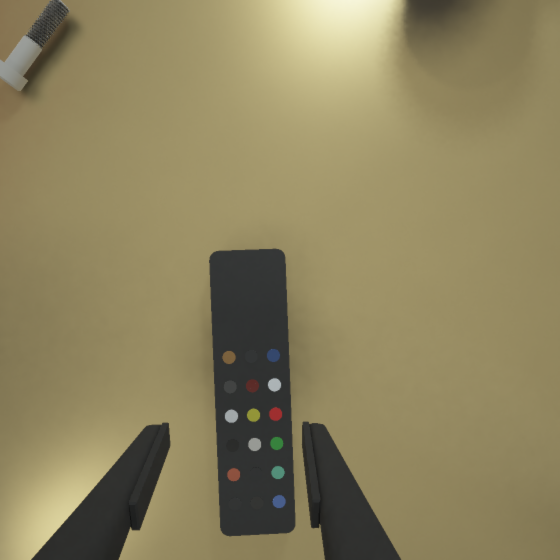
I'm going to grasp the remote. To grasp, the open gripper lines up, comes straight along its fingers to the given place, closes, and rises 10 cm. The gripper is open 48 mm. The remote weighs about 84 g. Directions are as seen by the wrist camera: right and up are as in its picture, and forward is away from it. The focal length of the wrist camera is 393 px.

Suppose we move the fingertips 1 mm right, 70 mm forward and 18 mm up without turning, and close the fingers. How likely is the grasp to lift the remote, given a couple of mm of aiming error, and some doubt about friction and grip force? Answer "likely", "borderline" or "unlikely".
borderline

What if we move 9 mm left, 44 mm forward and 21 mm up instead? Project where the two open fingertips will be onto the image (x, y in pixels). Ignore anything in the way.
(177, 353) and (278, 353)

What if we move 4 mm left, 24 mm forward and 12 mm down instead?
(176, 439) and (290, 438)

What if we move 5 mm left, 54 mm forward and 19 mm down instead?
(189, 430) and (285, 429)

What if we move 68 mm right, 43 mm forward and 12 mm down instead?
(338, 423) and (439, 422)

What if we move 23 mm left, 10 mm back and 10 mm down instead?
(94, 474) and (236, 472)

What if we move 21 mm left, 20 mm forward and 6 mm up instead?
(131, 400) and (247, 399)

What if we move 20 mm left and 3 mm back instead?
(112, 437) and (247, 436)

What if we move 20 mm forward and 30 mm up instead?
(183, 342) and (299, 341)
